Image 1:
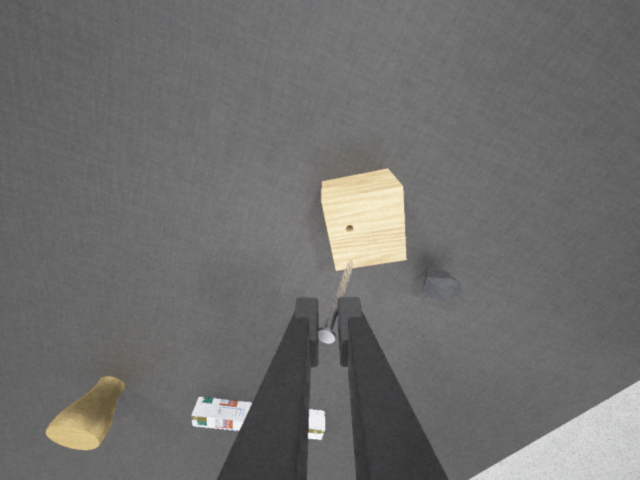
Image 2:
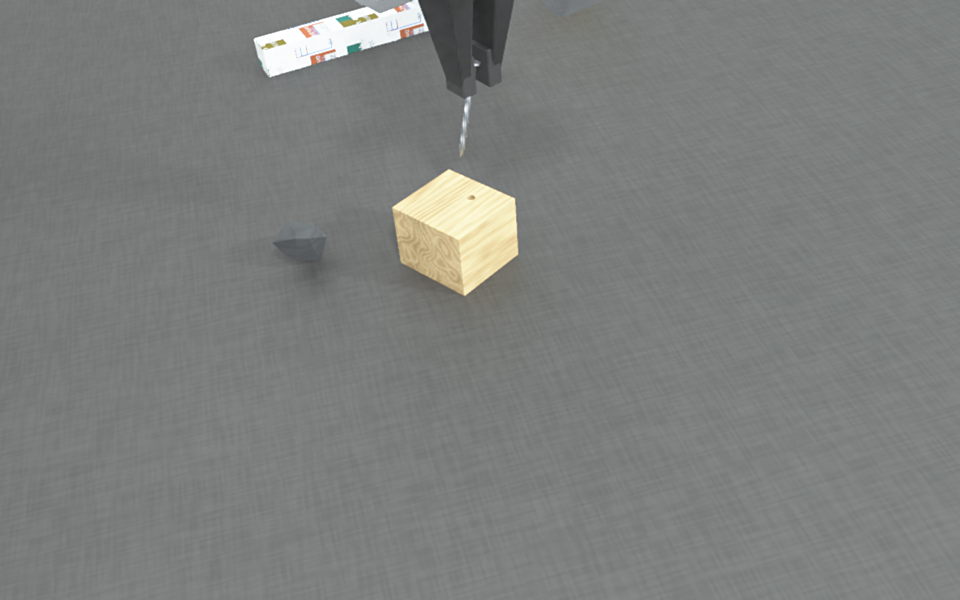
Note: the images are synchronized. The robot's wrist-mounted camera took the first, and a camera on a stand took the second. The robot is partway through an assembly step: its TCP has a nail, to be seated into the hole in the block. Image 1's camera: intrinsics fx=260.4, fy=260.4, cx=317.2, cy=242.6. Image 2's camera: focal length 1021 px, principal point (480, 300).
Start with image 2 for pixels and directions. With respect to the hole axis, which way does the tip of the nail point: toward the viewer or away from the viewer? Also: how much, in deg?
toward, 10°
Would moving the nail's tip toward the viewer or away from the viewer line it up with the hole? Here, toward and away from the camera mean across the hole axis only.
toward
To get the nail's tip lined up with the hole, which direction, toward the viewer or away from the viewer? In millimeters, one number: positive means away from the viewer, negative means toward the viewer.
-4.6
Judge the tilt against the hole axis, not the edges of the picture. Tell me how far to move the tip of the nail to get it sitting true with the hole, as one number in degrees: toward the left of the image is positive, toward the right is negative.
-13°
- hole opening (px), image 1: (349, 228)
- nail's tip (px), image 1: (352, 259)
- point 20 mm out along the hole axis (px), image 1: (353, 250)
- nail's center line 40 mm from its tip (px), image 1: (327, 330)
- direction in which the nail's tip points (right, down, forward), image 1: [0.29, -0.50, 0.82]
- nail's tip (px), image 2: (461, 156)
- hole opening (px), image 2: (471, 197)
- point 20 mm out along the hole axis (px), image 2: (467, 159)
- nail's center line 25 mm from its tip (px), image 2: (468, 101)
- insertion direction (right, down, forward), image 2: [0.07, 0.76, 0.65]
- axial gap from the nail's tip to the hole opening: 18.9 mm
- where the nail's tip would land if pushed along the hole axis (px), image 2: (464, 192)
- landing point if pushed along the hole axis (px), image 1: (348, 238)
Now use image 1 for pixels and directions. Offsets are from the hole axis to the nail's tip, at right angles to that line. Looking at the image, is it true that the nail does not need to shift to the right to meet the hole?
No
